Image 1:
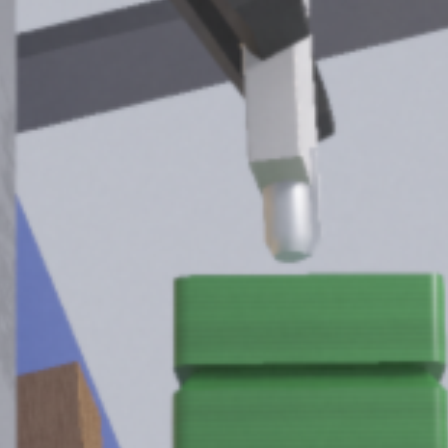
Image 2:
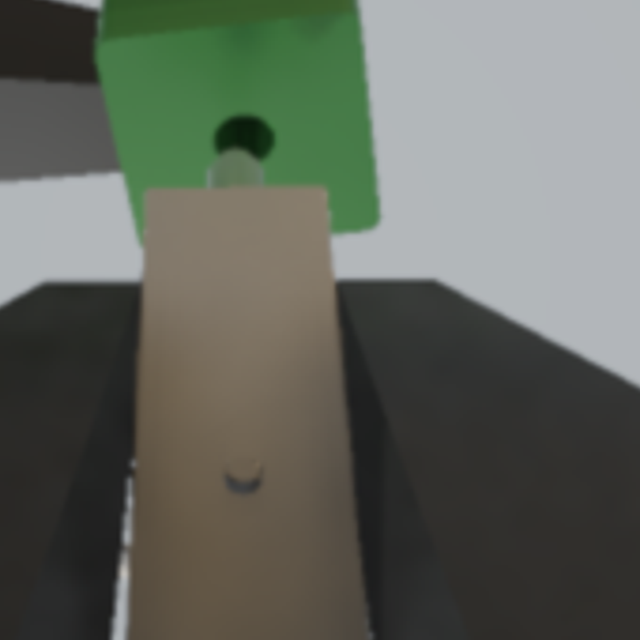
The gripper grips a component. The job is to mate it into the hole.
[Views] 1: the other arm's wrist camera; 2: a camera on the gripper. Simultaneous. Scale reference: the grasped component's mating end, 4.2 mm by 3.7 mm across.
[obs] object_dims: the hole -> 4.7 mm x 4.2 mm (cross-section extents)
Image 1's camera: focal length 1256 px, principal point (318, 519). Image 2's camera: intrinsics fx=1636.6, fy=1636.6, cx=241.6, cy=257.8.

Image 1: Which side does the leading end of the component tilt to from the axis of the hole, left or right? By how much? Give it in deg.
right, 3 deg
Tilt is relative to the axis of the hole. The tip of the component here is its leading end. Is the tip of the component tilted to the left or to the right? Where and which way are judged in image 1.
The tip is tilted to the right.
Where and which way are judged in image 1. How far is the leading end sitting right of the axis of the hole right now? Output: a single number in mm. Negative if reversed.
-1.3
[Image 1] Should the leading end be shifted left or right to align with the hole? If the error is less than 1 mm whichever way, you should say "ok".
right
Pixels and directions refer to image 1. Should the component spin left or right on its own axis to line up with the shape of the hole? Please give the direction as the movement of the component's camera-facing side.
right
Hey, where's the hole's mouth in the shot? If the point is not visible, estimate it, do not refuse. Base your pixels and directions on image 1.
(309, 313)
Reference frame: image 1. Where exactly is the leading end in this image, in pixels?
(290, 257)
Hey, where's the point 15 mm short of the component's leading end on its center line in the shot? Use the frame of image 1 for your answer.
(279, 68)
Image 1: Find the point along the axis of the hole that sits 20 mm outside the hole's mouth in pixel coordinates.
(305, 60)
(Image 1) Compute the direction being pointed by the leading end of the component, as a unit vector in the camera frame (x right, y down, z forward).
[0.06, 0.99, -0.16]
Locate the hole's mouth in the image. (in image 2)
(244, 140)
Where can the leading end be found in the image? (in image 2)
(235, 164)
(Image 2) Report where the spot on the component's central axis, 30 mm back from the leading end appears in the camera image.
(243, 509)
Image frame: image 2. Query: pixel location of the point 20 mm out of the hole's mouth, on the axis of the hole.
(248, 349)
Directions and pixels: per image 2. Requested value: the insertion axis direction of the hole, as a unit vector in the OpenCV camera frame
[-0.01, -0.66, 0.75]
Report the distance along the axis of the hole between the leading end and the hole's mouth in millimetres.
4.2 mm
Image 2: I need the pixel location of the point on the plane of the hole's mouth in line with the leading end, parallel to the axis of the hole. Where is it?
(234, 125)
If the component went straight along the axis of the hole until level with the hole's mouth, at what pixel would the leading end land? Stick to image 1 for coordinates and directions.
(291, 311)
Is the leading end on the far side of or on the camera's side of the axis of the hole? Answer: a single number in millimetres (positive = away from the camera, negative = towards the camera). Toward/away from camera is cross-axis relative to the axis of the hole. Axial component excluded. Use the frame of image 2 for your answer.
-1.3
